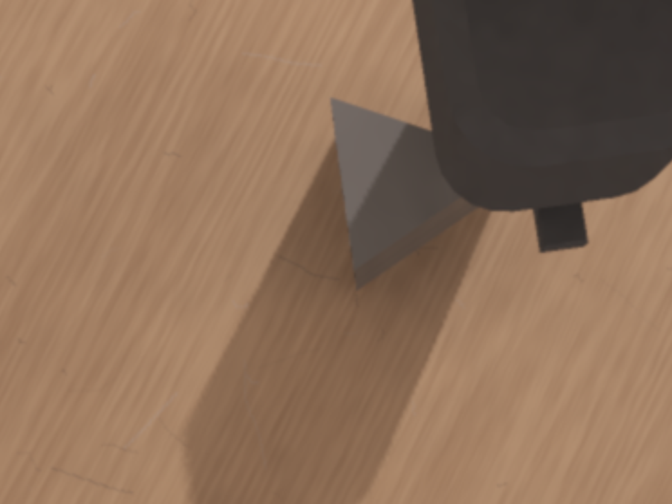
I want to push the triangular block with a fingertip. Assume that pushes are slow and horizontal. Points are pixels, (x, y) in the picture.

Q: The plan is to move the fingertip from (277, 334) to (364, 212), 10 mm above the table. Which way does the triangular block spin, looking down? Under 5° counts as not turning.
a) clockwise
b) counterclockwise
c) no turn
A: c
